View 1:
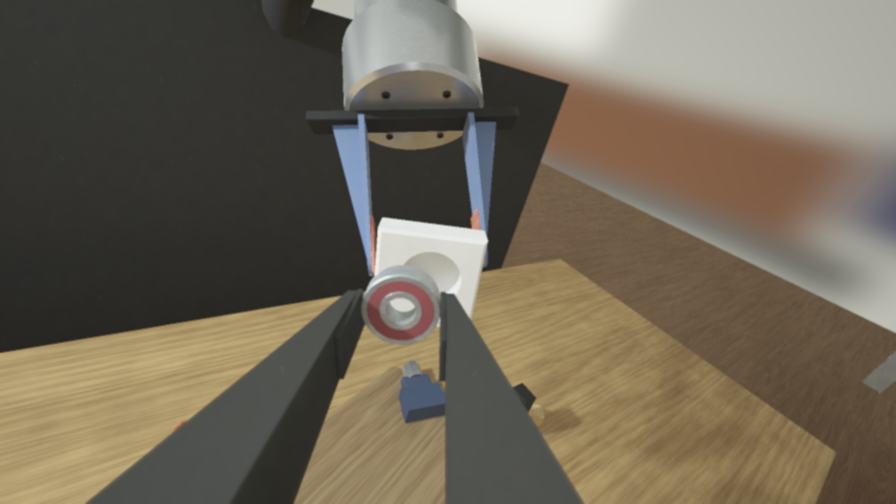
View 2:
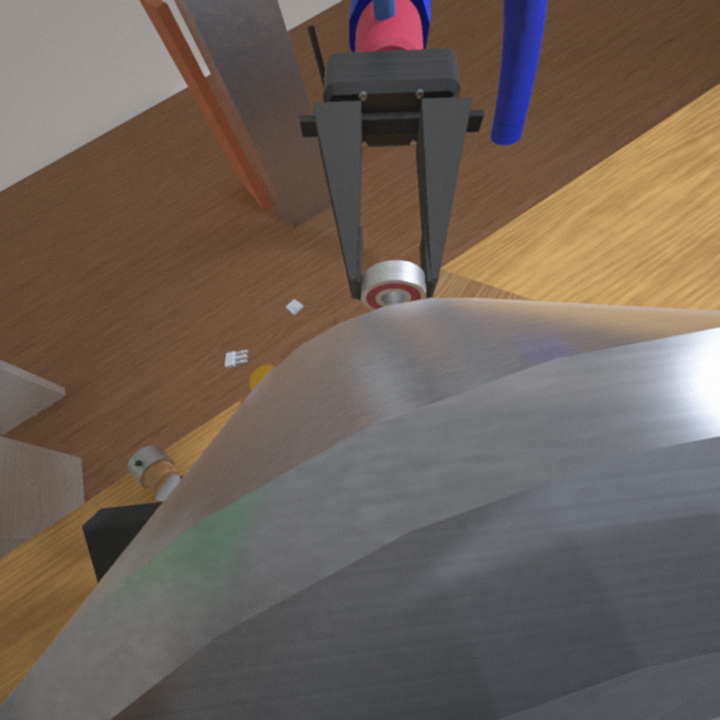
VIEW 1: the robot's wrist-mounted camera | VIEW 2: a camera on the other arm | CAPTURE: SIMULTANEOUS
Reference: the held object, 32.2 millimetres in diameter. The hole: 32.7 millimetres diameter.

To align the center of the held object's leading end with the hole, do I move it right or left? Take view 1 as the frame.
Right
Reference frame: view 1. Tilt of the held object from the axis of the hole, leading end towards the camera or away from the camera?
Away
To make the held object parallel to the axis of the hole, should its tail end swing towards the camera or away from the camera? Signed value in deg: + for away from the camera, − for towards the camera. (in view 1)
4
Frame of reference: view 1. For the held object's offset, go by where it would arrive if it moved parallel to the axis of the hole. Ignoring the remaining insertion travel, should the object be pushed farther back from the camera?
Yes.
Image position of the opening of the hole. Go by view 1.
(430, 280)
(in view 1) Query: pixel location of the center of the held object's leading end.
(403, 299)
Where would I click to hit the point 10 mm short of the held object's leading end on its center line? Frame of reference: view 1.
(401, 310)
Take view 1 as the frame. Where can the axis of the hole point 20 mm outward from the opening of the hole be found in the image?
(429, 300)
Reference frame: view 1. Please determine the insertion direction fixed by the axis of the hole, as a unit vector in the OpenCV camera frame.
[-0.03, -0.41, 0.91]
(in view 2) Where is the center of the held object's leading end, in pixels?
(393, 298)
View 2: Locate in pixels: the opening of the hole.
(371, 362)
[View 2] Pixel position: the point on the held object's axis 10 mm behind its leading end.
(392, 281)
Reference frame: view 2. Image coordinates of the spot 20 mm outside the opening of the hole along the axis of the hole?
(371, 326)
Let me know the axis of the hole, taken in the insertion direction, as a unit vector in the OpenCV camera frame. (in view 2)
[-0.01, 0.90, -0.43]
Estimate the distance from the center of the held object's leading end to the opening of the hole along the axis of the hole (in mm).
31.4 mm
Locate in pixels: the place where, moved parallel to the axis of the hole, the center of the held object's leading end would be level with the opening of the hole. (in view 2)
(395, 354)
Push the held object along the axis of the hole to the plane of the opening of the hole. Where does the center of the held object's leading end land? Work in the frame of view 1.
(408, 266)
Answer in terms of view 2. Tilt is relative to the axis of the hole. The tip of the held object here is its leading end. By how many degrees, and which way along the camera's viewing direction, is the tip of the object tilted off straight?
4° away from the camera
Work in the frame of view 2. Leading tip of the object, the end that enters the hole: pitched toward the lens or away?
Away
